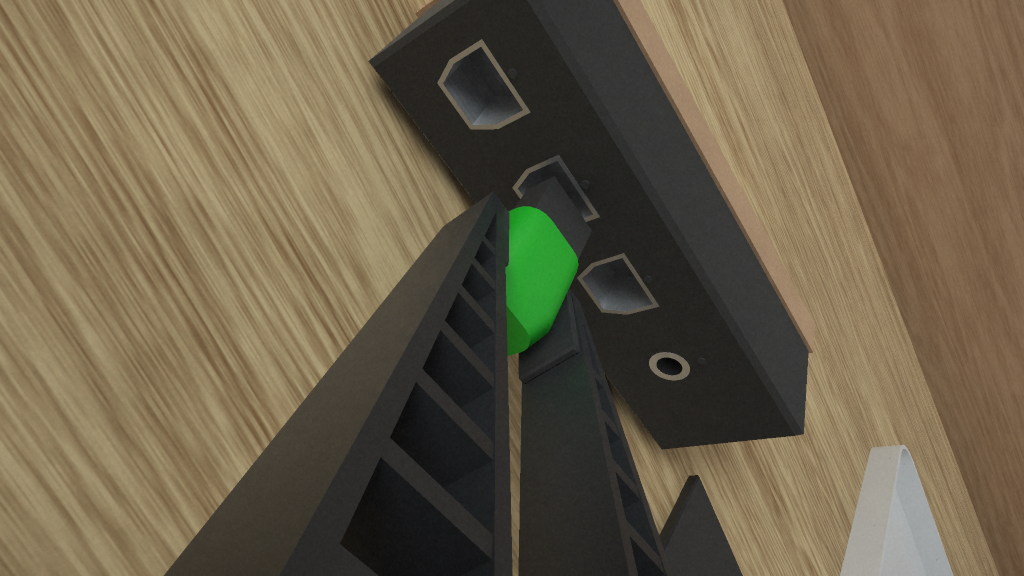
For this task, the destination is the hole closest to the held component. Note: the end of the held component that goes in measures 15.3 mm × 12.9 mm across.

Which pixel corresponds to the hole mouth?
(552, 197)
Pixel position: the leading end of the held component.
(551, 213)
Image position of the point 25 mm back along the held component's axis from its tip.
(513, 279)
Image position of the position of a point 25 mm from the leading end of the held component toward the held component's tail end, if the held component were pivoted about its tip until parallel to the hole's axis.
(513, 285)
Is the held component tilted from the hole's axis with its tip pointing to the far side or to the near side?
Far side
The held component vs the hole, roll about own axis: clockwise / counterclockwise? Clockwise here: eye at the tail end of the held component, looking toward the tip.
Counterclockwise
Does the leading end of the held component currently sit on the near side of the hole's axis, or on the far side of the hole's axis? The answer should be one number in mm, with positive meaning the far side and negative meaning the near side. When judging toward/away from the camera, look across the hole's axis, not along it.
-1
